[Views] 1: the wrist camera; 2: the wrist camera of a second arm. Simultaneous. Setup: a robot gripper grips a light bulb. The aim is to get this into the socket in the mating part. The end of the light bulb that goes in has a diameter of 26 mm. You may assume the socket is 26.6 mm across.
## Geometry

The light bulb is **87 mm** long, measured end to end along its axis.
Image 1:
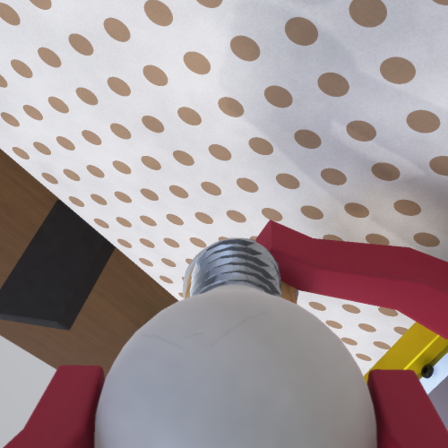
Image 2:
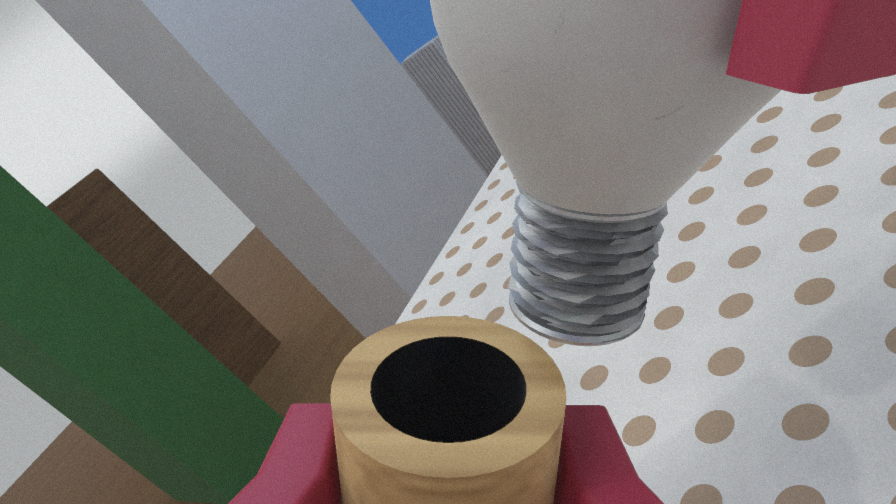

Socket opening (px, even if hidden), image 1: (240, 340)
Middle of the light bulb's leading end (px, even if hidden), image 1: (236, 273)
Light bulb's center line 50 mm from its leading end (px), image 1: (235, 395)
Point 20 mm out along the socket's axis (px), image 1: (240, 384)
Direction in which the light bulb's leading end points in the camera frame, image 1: [0.03, -0.45, 0.89]
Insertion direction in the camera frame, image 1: [0.03, -0.47, 0.88]
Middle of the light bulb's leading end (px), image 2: (574, 307)
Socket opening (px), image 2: (448, 384)
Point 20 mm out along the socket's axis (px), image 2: (449, 285)
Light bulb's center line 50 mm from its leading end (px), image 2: (613, 32)
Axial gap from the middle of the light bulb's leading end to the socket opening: 5 mm
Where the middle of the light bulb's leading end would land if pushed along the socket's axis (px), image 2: (572, 327)
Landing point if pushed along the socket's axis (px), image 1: (236, 265)
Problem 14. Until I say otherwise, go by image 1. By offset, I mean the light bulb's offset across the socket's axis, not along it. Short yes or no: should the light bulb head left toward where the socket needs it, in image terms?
No
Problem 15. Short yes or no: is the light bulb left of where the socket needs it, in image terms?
Yes
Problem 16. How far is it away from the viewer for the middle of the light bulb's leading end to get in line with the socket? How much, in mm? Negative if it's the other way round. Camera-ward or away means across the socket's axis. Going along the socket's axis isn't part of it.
29
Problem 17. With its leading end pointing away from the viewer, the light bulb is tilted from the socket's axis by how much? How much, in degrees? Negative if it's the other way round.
1
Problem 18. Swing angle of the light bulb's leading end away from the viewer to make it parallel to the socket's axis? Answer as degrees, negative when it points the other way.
-1
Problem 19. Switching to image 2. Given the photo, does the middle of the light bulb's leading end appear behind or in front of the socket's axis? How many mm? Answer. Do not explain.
Behind, 19 mm
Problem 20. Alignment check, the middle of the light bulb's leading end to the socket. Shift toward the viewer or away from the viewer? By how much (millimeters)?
Toward, 19 mm
